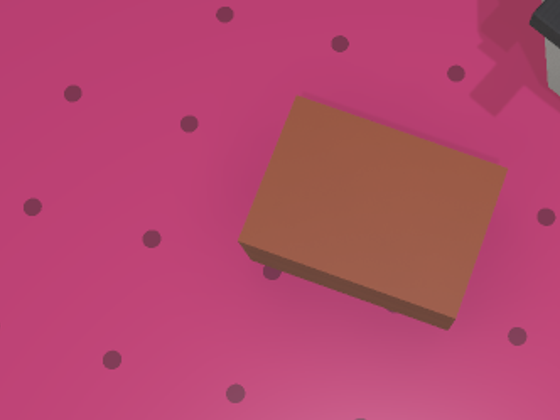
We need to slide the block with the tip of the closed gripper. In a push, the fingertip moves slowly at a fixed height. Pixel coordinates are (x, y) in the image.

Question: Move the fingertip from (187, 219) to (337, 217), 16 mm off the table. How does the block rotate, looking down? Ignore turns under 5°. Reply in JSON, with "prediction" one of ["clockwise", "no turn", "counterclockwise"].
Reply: {"prediction": "no turn"}
